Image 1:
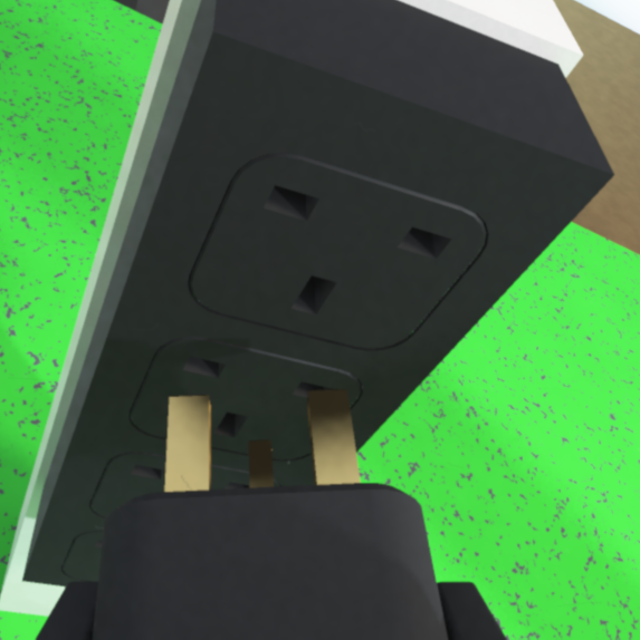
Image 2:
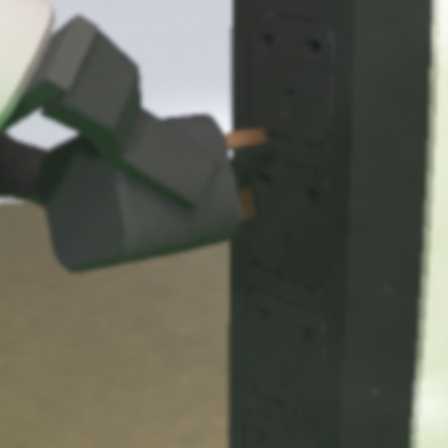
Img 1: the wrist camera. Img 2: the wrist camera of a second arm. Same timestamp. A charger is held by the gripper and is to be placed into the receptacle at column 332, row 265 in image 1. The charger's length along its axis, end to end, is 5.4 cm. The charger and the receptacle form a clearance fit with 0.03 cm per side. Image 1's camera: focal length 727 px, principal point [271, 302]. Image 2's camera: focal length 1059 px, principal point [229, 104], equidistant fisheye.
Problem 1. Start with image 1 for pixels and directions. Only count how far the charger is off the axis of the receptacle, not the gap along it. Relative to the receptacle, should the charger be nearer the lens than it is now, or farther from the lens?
Nearer
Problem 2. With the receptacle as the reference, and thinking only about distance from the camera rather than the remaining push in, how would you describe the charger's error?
Further from the camera than the target
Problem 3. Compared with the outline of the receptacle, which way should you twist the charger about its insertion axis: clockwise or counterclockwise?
Twist it clockwise.
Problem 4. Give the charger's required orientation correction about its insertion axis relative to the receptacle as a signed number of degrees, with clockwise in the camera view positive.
21.2°
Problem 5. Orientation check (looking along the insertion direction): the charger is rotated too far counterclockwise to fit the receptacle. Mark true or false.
True
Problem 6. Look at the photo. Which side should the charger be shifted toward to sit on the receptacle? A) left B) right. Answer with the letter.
B
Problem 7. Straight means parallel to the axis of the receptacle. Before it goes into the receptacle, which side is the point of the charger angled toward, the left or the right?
It's angled toward the left.
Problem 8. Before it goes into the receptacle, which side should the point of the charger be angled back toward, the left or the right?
It should be angled back toward the right.
